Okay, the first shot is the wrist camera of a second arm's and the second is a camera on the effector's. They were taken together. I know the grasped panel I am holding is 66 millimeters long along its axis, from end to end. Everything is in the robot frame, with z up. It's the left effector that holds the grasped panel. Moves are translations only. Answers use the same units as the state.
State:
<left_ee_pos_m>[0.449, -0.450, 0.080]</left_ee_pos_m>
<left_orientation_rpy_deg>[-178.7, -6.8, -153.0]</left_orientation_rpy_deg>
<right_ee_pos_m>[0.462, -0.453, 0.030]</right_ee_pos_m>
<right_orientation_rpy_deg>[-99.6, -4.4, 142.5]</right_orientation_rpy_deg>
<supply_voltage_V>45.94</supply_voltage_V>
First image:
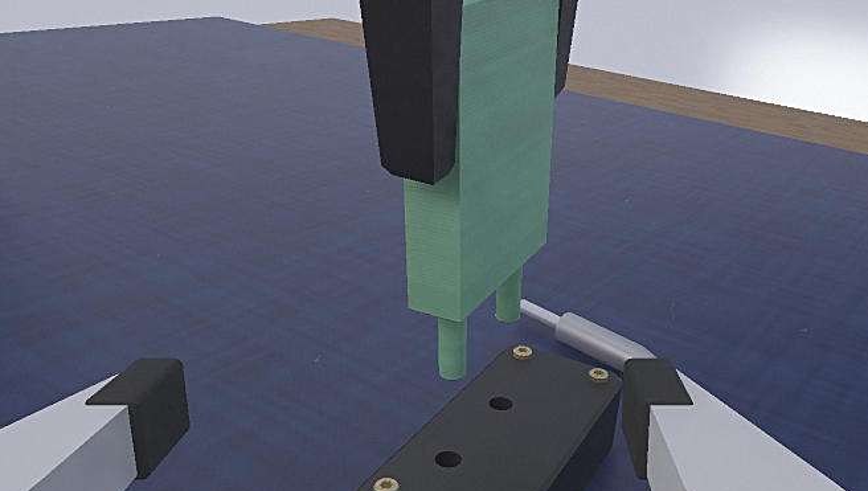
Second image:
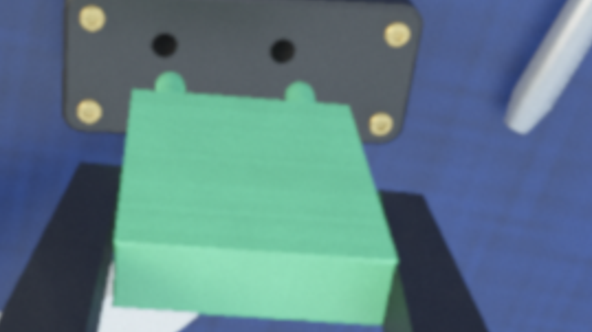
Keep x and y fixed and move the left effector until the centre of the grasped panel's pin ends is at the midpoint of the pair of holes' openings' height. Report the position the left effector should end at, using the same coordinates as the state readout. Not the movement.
[0.449, -0.450, 0.060]

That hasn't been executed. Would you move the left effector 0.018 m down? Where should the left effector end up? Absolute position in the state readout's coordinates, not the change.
[0.449, -0.450, 0.062]
